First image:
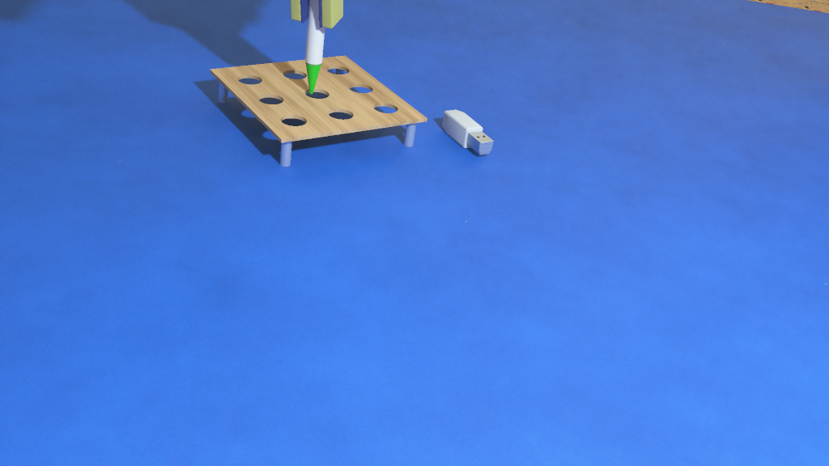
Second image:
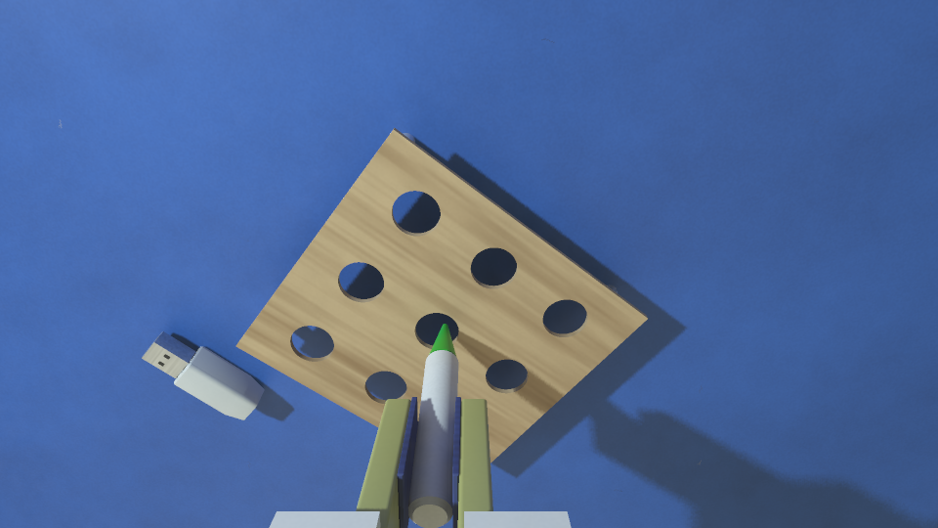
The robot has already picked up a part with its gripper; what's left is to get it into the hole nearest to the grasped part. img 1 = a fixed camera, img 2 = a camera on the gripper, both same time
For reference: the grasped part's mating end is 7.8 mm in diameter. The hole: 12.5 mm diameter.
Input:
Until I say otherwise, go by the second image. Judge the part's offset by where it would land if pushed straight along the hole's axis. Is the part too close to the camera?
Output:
Yes.

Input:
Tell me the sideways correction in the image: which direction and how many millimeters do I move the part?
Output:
Left, 2 mm
